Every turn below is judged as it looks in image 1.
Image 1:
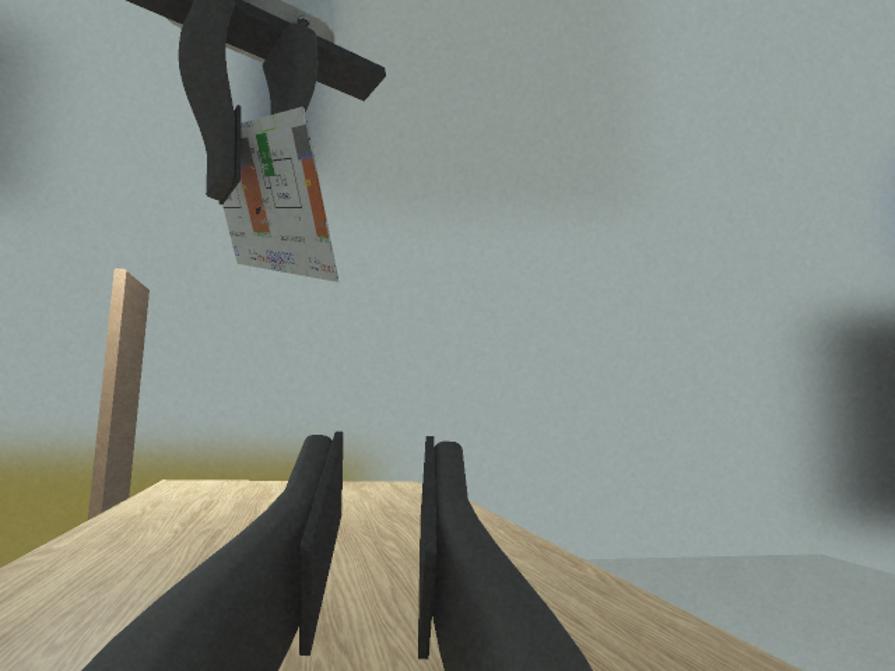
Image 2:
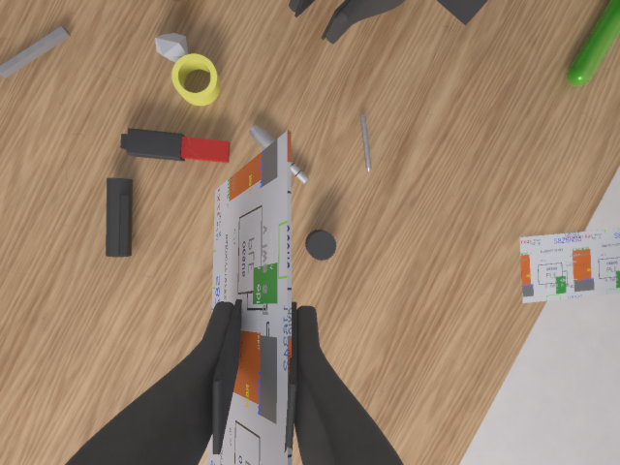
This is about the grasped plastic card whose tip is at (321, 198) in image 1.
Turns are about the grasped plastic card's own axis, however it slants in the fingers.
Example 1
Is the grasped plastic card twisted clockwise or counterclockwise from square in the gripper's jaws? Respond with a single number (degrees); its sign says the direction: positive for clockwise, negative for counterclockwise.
-25
